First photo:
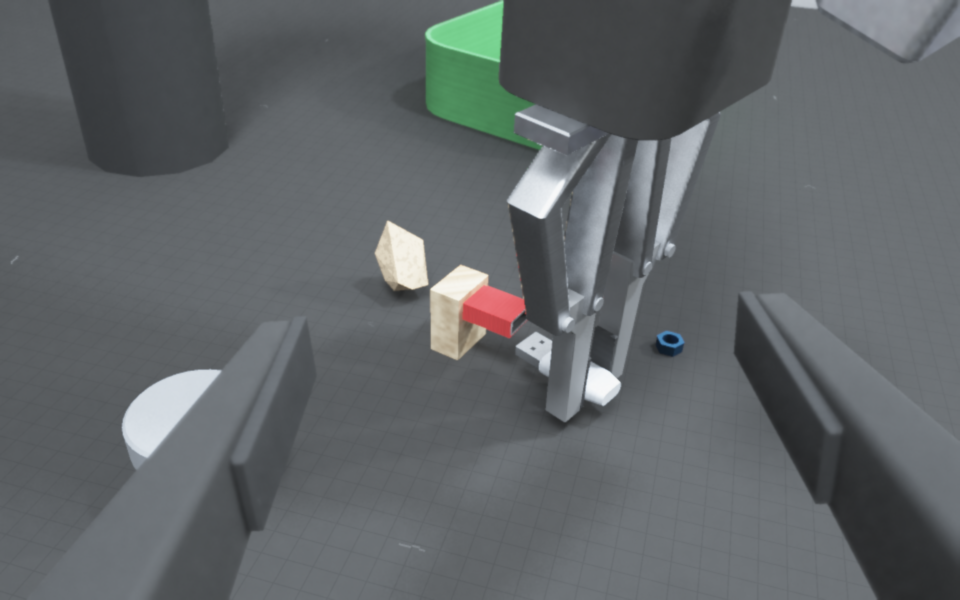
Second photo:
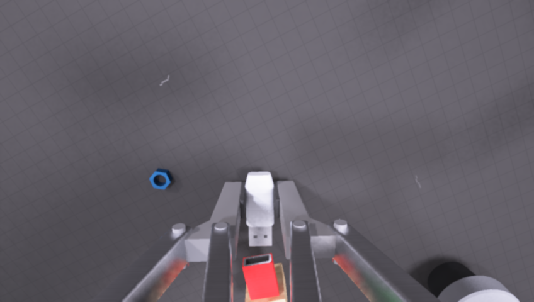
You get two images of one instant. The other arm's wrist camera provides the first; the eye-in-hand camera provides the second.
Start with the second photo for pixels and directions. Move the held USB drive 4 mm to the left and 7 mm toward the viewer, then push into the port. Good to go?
No. Tilt the held USB drive's rear end 10.0° to the left, pivoting on its tip. Then make that move, and guide it straight in.
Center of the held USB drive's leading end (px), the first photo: (525, 342)
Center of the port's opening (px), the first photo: (520, 320)
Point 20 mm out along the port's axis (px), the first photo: (567, 338)
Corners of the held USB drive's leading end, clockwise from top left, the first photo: (515, 345), (535, 331), (534, 340), (514, 354)
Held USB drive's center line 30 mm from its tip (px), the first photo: (589, 381)
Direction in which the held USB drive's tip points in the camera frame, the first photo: [-0.74, -0.43, 0.51]
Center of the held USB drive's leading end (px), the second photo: (260, 243)
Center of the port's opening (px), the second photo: (257, 260)
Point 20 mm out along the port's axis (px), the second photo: (249, 226)
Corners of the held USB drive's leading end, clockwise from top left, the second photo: (249, 241), (271, 241), (272, 245), (249, 246)
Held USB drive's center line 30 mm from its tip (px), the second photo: (259, 191)
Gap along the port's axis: 4 mm
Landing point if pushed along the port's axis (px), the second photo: (262, 250)
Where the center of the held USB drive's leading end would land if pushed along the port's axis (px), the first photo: (515, 339)
